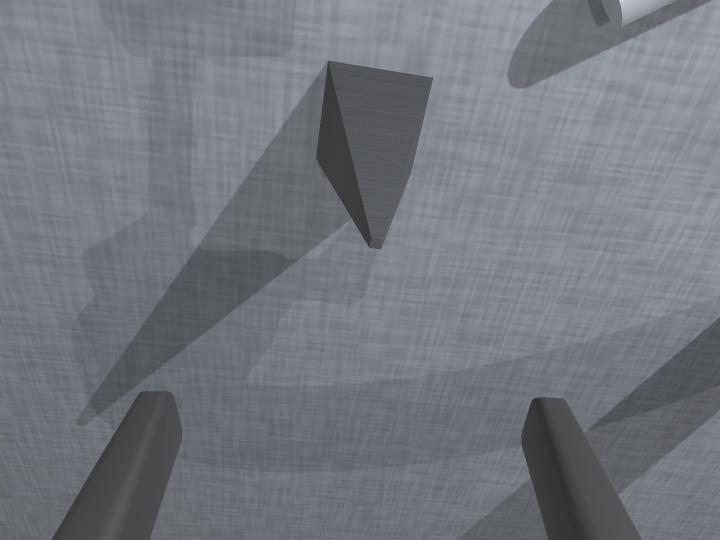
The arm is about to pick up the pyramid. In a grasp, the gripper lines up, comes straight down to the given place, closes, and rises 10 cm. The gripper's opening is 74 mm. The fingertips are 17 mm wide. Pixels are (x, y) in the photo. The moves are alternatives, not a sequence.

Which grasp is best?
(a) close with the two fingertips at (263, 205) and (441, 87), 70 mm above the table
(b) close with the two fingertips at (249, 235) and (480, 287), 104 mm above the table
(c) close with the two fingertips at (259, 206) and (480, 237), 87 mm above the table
(c)

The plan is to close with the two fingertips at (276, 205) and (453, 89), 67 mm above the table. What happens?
It slips out as the fingers close.

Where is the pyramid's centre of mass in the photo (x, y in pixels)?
(372, 145)

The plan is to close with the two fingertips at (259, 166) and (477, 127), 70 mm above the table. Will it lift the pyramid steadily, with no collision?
No.

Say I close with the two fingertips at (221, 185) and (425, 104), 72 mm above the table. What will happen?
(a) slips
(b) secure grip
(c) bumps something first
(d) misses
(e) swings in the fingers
d

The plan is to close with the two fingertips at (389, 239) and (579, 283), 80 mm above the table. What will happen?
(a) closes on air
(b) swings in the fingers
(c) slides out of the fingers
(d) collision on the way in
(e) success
d

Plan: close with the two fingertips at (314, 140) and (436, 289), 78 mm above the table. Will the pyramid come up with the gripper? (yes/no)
yes

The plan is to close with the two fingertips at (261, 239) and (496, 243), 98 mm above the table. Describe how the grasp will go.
It's held firmly, and lifts cleanly.

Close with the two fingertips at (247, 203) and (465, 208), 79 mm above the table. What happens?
It's held firmly, and lifts cleanly.
